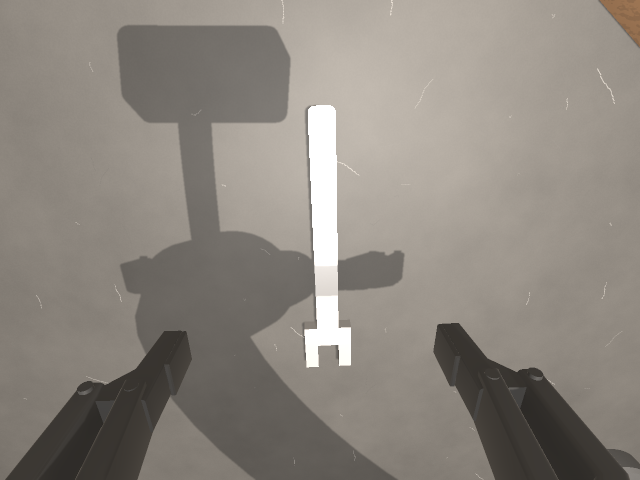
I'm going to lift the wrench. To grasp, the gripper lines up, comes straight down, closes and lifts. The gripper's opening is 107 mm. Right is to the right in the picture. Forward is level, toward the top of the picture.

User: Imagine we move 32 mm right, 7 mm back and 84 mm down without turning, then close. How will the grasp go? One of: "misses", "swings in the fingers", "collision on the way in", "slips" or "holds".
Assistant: holds

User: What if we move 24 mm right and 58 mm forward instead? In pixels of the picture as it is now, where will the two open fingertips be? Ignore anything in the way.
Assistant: (232, 216) and (519, 210)

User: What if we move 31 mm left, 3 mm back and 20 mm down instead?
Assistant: (139, 324) and (358, 318)

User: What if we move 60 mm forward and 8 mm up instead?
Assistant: (155, 219) and (466, 213)

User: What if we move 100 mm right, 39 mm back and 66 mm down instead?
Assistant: (383, 321) and (540, 317)

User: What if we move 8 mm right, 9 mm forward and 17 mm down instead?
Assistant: (214, 304) and (441, 298)

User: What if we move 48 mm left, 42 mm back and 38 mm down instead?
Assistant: (139, 359) and (322, 354)

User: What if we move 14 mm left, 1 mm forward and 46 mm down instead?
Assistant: (191, 288) and (382, 283)

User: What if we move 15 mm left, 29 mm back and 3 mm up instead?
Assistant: (164, 399) and (396, 391)
